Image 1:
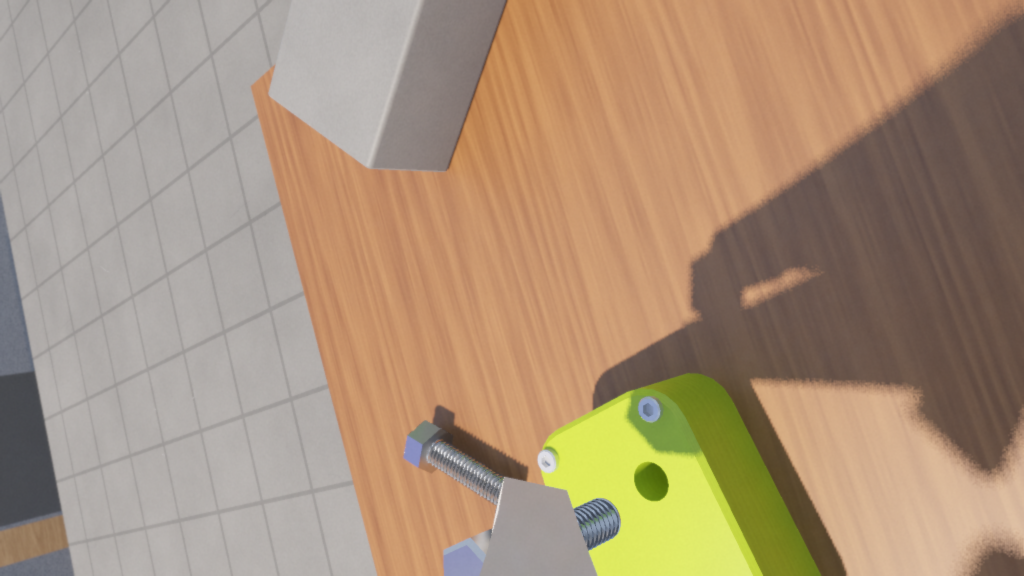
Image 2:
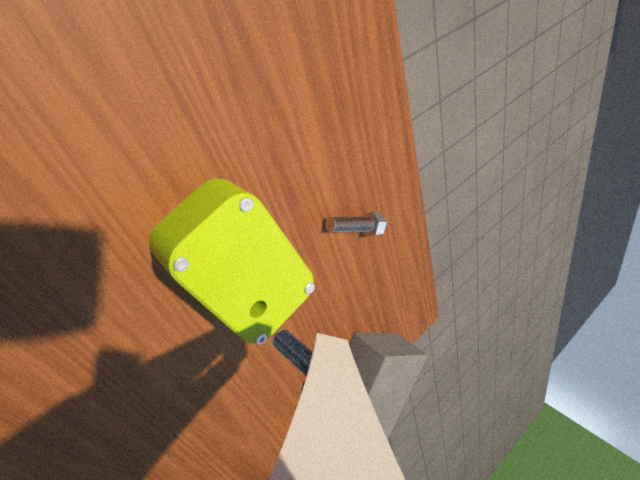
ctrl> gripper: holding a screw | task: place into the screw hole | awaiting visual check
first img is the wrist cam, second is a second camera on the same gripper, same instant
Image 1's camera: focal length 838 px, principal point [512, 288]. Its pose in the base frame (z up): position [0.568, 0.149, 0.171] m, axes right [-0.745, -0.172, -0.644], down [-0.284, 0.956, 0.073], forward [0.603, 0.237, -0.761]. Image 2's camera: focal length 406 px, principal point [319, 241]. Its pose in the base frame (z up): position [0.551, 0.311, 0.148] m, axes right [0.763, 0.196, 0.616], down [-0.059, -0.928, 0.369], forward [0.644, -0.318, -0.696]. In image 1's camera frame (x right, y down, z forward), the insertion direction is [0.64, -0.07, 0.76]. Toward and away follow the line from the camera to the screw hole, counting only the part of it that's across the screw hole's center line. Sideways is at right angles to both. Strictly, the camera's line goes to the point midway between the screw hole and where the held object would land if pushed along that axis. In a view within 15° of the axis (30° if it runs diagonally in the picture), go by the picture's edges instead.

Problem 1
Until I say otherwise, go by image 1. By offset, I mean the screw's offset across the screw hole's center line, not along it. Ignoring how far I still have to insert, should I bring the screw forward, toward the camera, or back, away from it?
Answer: I should bring it back.

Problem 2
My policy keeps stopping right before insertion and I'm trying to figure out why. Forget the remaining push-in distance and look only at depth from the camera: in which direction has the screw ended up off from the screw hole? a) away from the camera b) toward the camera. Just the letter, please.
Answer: b

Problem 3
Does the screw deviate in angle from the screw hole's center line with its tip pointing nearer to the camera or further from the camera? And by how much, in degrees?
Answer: Nearer, 2°
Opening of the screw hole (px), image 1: [651, 481]
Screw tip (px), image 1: [604, 517]
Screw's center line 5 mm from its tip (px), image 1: [588, 525]
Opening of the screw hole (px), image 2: [258, 309]
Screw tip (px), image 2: [280, 338]
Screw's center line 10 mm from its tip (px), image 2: [296, 352]
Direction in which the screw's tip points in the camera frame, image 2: [-0.64, -0.35, 0.68]
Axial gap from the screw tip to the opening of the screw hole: 22 mm
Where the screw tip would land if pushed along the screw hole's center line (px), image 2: [252, 310]
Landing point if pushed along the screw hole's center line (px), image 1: [663, 488]

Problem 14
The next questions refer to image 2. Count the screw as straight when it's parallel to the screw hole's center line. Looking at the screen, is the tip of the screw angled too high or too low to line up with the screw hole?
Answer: Too low

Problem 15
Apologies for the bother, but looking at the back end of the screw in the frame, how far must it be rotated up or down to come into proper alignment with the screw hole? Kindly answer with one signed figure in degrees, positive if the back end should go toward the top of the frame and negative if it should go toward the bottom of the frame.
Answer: -2°
